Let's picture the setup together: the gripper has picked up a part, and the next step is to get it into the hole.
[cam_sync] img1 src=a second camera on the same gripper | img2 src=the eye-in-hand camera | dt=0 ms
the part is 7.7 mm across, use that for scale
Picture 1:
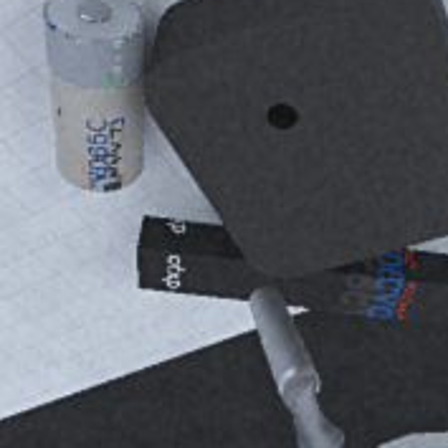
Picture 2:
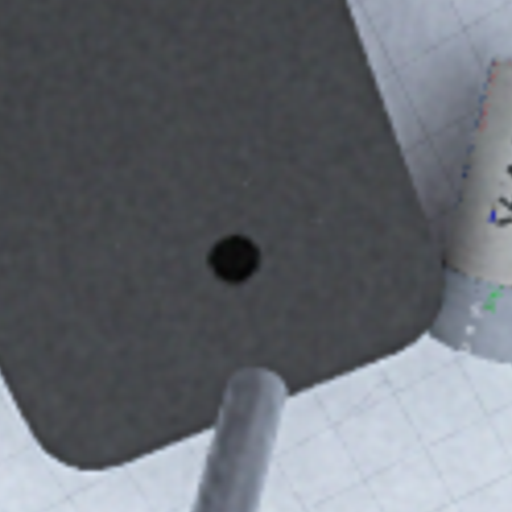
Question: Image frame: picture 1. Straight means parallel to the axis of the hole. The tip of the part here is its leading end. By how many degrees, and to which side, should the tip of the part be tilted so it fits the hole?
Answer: 11° to the right
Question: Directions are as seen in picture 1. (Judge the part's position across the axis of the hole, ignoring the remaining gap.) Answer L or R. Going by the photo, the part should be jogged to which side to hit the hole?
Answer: R
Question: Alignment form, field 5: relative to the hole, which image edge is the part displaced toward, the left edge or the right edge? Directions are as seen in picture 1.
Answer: Left edge
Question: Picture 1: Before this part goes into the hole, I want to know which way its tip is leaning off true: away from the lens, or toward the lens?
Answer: Away from the lens
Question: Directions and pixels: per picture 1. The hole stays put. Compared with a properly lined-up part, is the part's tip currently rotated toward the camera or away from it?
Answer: The tip is rotated 25° away from the camera.
